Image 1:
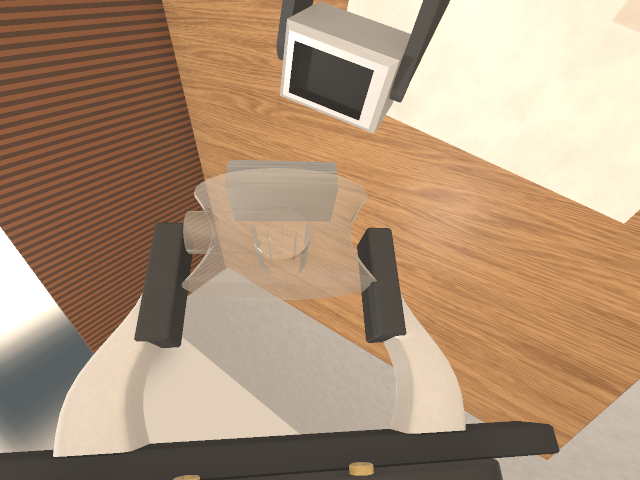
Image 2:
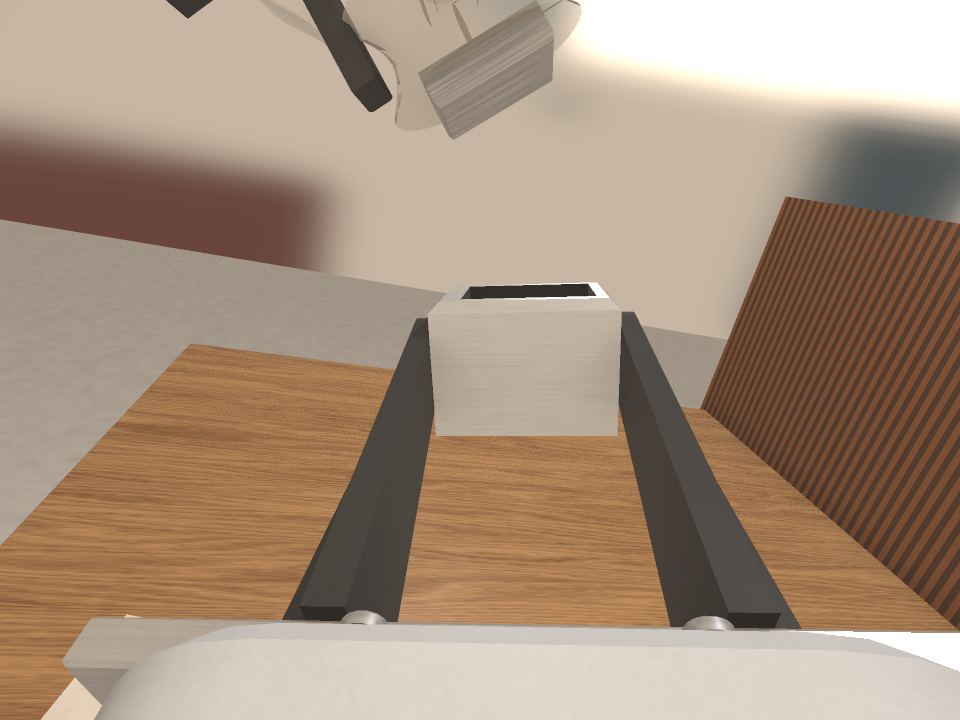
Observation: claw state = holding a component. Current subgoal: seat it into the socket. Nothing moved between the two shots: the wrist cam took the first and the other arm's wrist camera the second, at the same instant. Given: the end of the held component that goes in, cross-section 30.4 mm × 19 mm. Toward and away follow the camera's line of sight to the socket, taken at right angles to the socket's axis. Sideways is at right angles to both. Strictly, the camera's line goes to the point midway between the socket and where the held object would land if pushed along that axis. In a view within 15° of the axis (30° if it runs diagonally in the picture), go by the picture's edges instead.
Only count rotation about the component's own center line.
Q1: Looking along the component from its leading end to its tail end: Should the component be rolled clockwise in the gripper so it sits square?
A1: no
